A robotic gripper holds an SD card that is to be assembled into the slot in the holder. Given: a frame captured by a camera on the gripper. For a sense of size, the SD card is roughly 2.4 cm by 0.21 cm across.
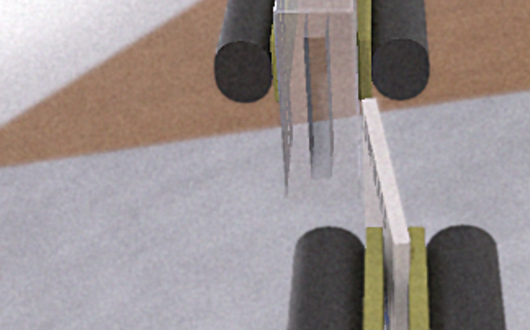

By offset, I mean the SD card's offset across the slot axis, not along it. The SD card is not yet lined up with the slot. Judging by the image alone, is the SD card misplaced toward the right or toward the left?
Toward the right

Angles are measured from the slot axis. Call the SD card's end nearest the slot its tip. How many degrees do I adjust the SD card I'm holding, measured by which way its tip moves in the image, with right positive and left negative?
8°

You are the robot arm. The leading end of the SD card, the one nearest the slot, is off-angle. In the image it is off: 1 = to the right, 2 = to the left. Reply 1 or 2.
2

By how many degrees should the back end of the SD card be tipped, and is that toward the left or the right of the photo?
8°, toward the left.

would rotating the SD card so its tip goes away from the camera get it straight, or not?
yes

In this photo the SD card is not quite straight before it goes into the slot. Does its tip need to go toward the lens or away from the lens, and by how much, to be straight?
Away from the lens, 7°

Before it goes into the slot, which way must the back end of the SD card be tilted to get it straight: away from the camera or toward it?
The back end must be tilted 7° toward the camera.
